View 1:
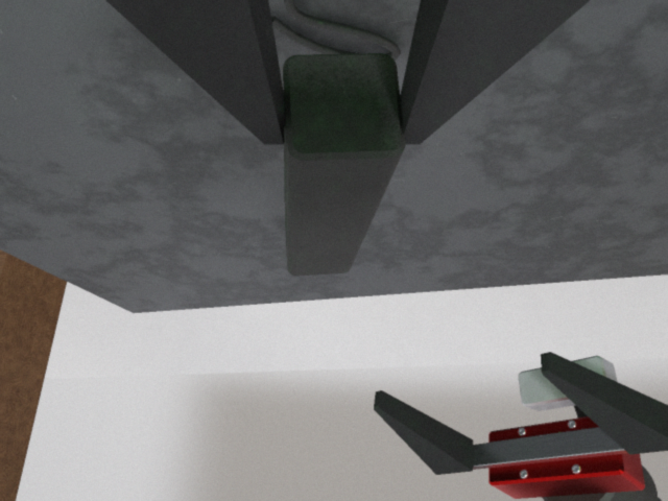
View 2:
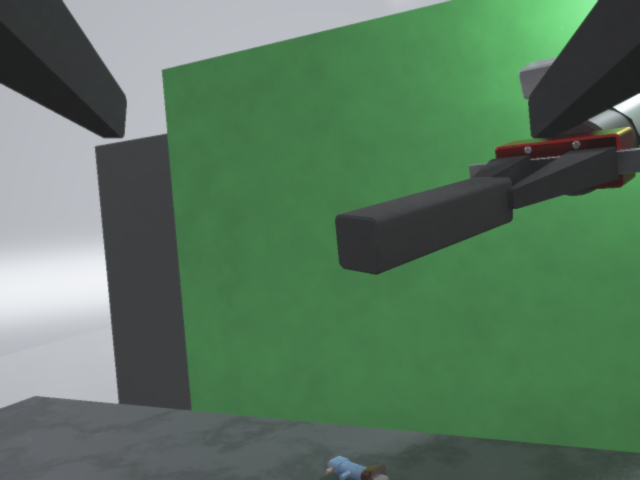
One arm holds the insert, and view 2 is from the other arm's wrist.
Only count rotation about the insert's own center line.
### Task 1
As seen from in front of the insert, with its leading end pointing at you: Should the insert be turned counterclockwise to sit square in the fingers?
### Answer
Yes
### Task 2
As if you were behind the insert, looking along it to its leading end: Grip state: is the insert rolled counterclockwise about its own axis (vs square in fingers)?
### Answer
Yes
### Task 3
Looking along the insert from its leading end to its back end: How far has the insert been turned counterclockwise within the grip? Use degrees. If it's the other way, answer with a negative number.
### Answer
-4
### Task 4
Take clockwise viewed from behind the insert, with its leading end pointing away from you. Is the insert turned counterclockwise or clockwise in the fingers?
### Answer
Counterclockwise
